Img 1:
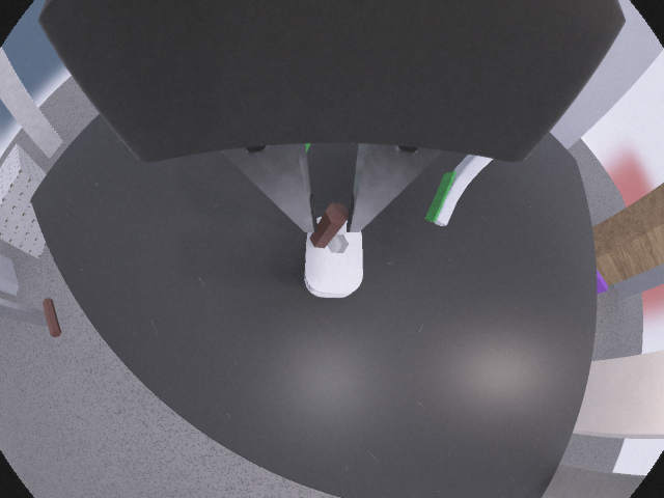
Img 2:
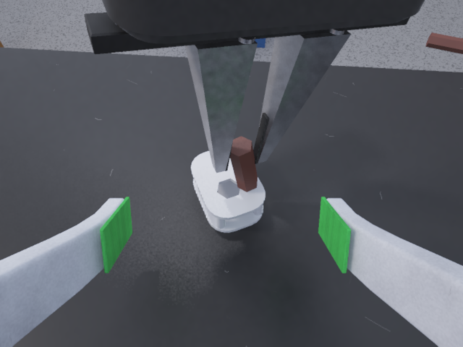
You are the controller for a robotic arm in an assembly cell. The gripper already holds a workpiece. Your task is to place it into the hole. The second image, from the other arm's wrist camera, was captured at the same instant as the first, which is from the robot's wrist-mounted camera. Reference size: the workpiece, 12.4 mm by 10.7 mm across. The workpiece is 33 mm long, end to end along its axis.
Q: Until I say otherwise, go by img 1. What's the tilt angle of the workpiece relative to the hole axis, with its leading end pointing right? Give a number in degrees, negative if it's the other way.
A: -9.0
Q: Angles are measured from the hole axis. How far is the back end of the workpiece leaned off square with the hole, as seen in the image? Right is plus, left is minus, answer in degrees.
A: 9.0°
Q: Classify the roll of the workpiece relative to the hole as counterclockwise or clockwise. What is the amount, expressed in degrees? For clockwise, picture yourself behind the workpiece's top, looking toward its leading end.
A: 1.0° counterclockwise
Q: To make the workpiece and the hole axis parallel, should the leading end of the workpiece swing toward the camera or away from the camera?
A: away
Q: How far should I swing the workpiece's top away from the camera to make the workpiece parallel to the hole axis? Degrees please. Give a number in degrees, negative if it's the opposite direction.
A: -3.2
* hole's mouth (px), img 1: [337, 243]
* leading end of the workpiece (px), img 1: [319, 239]
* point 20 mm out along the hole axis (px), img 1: [343, 229]
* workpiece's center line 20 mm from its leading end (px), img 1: [329, 225]
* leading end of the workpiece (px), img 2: [247, 182]
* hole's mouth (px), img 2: [228, 188]
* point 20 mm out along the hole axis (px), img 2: [228, 165]
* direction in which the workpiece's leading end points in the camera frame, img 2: [0.16, 0.57, 0.81]
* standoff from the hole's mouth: 1.2 mm
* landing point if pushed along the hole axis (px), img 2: [247, 184]
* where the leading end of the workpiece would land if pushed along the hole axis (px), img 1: [319, 240]
